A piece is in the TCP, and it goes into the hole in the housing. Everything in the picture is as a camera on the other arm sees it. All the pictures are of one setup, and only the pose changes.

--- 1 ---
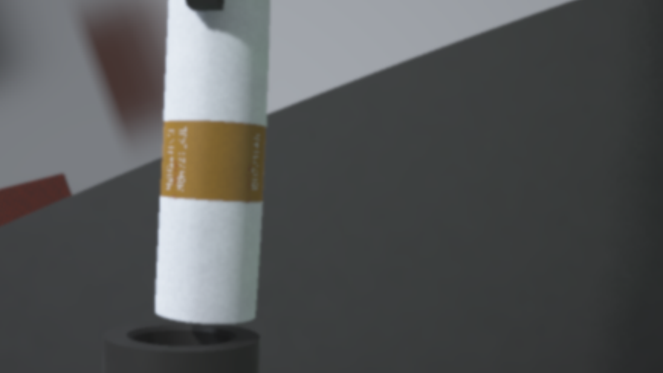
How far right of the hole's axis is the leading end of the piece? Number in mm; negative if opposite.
+4.8

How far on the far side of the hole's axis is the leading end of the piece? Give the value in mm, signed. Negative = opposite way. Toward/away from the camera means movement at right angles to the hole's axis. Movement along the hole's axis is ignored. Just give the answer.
-0.2

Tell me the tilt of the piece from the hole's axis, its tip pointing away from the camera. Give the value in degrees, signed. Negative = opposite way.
+2.0
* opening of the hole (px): (181, 335)
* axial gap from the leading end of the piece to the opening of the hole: 4.6 mm

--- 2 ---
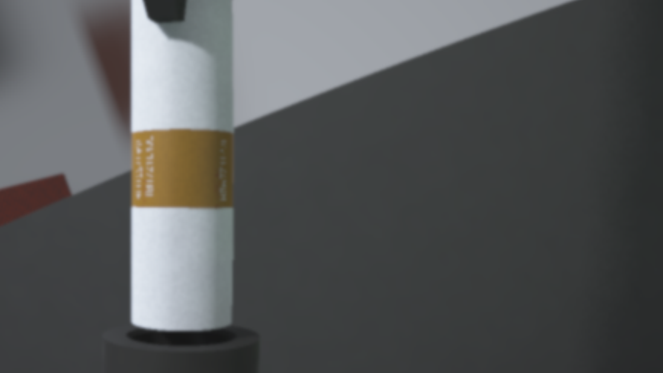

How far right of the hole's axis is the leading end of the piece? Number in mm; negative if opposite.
0.0

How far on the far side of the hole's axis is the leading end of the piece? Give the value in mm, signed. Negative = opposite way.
0.0

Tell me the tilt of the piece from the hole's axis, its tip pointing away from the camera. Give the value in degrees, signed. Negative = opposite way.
0.0
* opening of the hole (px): (181, 335)
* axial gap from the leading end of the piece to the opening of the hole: 2.8 mm

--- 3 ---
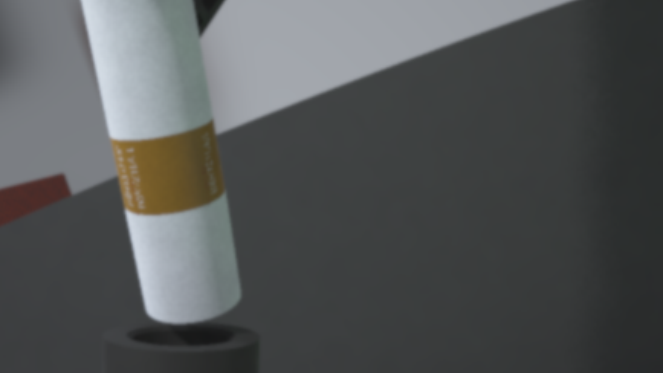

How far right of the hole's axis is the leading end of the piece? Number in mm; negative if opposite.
+2.4

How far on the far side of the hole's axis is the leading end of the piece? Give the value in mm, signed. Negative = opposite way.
+6.5

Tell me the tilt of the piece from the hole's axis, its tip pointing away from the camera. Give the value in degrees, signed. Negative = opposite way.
+17.8
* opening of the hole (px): (181, 335)
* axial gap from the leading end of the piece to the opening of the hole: 6.3 mm

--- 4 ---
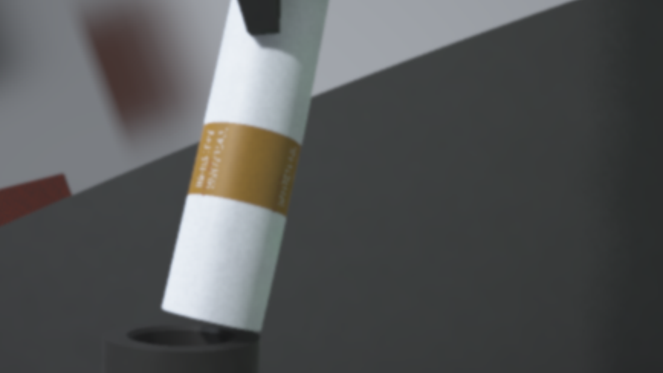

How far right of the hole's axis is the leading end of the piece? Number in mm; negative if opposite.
+6.0

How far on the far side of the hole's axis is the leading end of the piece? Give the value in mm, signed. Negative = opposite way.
-1.8

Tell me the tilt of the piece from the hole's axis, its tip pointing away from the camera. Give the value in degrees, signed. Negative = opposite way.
-6.9
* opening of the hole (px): (181, 335)
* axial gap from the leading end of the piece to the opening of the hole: 3.6 mm

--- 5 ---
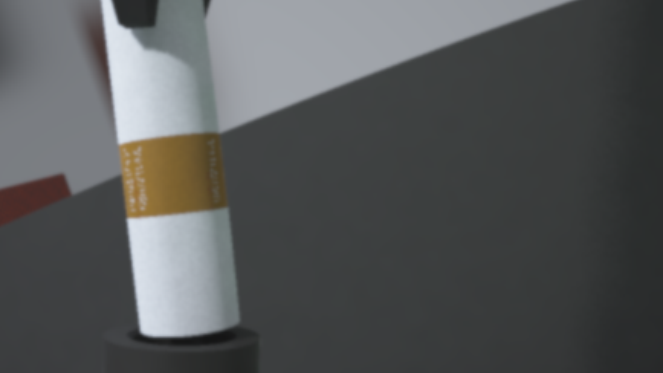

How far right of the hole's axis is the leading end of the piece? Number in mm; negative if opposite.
+1.8

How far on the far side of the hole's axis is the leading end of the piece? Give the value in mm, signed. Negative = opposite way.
+0.6

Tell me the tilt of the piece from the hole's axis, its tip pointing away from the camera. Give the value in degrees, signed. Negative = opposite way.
+0.7
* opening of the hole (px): (181, 335)
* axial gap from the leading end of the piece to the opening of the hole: 1.9 mm

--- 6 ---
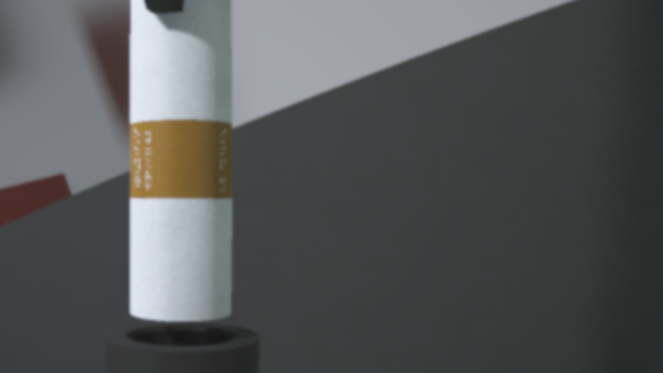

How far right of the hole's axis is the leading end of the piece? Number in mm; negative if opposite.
-0.2

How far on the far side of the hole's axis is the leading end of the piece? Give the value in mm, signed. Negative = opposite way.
+0.1

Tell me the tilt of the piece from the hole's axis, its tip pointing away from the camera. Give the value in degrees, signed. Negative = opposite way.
+0.2
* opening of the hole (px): (181, 335)
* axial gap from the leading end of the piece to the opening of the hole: 4.6 mm

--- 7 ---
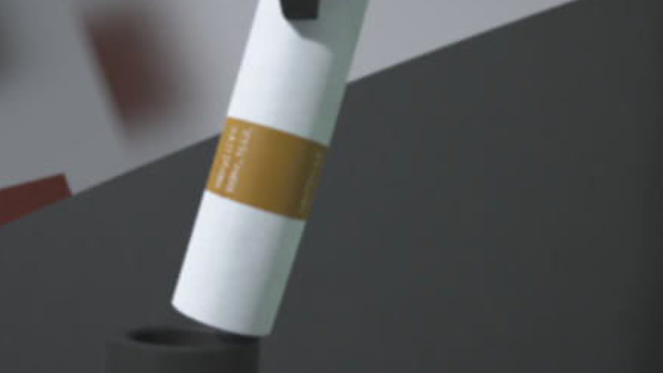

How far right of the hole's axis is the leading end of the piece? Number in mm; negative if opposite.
+8.0

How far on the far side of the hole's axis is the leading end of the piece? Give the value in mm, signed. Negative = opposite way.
-2.9

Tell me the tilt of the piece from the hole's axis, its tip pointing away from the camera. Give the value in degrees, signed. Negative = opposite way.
+4.4
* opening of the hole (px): (181, 335)
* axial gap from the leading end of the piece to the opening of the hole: 4.5 mm

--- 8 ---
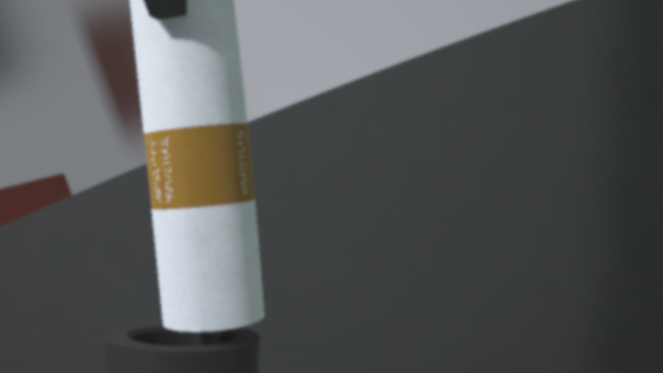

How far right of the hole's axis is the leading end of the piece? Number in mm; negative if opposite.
+6.5

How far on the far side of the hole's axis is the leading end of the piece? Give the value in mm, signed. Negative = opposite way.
-1.9

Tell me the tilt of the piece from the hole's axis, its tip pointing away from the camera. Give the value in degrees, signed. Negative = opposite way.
+2.4
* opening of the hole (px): (181, 335)
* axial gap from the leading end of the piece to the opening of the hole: 3.7 mm
